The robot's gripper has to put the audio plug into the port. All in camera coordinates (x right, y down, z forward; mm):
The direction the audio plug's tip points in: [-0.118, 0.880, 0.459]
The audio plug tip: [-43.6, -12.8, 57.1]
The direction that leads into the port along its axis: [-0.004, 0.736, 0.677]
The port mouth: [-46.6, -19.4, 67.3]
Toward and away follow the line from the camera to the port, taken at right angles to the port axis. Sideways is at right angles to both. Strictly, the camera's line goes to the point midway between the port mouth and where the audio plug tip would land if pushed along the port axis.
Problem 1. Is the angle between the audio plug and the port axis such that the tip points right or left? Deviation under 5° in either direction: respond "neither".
Left

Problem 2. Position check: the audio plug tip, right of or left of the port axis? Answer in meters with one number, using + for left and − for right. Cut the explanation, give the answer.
0.0051

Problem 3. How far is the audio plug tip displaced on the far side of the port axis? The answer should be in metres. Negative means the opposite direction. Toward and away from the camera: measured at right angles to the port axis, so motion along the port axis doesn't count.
-0.0112

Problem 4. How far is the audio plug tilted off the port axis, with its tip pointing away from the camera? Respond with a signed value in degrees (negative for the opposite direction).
-8
